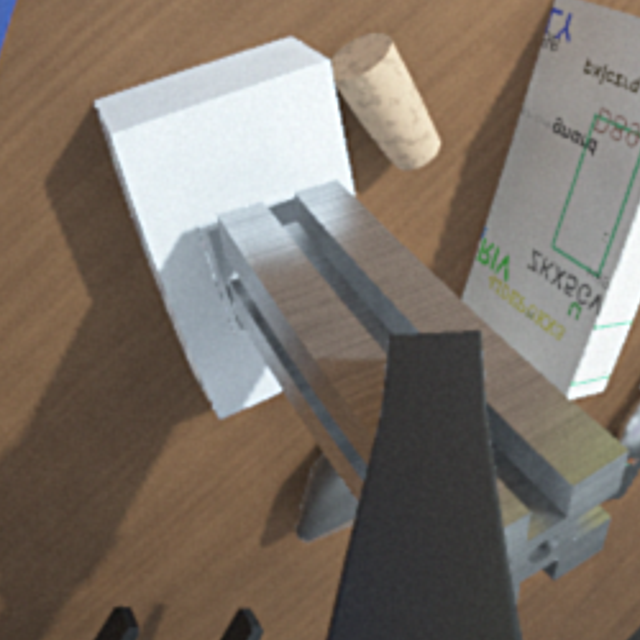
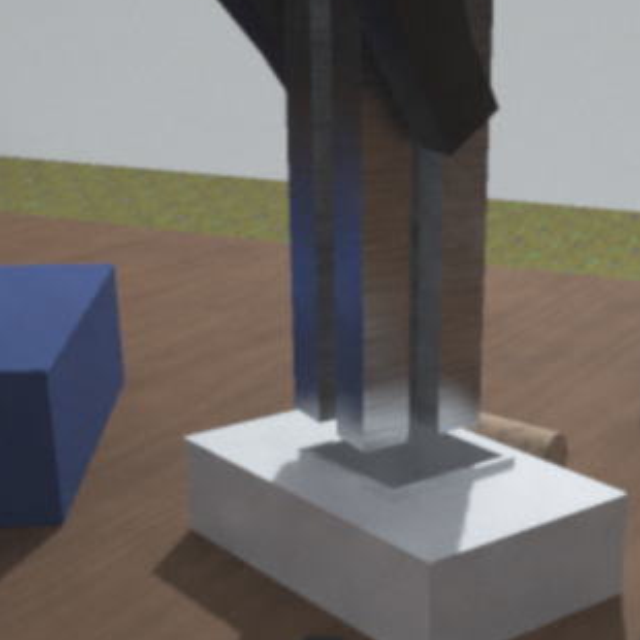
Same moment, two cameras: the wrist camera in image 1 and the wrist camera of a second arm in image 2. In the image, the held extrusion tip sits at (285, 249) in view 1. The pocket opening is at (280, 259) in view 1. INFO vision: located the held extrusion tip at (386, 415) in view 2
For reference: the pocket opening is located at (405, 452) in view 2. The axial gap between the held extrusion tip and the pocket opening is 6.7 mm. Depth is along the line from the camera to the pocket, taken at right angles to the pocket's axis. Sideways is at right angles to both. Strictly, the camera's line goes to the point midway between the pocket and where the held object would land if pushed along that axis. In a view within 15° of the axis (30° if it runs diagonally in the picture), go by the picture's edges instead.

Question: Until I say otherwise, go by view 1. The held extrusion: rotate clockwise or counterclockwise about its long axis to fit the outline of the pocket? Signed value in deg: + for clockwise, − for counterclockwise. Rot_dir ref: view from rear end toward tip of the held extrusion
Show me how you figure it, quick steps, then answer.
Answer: Across its tip, its midline runs from (226, 267) to (341, 230)
Matched to the pocket, that would run from (227, 272) to (340, 226)
So it's rolled about 5° clockwise
Answer: -5
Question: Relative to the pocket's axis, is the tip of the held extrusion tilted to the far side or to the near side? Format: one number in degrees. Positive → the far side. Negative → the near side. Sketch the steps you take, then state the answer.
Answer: Tip at (285, 249)
50 mm back along its center line: (389, 380)
If it were straight, that would be at (393, 368)
The difference has a component of 7.0 px to the far side
At about 3.39 px/mm, that's 7.0 / 3.39 = 2.1 mm
Its rear end leans asin(2.1 / 50) = 2° that way, so its tip points to the near side
Answer: -2
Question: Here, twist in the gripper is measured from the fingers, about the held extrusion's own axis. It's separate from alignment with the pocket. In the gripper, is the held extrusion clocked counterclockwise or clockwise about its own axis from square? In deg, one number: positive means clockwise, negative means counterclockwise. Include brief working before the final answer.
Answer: Across its tip, its midline runs from (226, 267) to (341, 230)
Square in the fingers, that would run from (227, 272) to (340, 226)
So it's rolled about 5° clockwise
Answer: 5
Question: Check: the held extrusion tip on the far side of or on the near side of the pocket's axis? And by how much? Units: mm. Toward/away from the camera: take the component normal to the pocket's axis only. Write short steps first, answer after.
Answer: View 1: tip at (285, 249), pocket at (280, 259)
View 2: tip at (386, 415), pocket at (405, 452)
Let g be the gap along the axis, d the offset away from view 1's camera, and s the offset to the right in view 1
s ≈ 2.7 mm
In view 1 it looks -1.2 mm out along the axis: 0.61 g + 0.79 d - 0.01 s = -1.2
In view 2 it looks 8.3 mm out along the axis: 0.94 g - 0.18 d + 0.29 s = 8.3
Solving: g = 6.7 mm, d = -6.7 mm
Answer: near side, 6.7 mm
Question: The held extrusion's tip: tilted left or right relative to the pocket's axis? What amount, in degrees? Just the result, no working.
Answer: right, 2°
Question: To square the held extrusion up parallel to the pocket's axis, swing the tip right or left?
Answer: left
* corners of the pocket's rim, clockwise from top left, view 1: (207, 232), (323, 185), (345, 282), (240, 329)
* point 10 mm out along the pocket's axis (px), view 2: (405, 409)
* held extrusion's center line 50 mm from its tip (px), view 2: (386, 192)
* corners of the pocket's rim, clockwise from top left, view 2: (307, 449), (416, 420), (504, 455), (393, 489)
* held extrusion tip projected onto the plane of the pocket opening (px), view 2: (386, 443)
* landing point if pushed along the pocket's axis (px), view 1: (274, 236)
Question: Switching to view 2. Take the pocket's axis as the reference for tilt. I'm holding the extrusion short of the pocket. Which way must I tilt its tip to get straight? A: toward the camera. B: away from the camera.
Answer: A
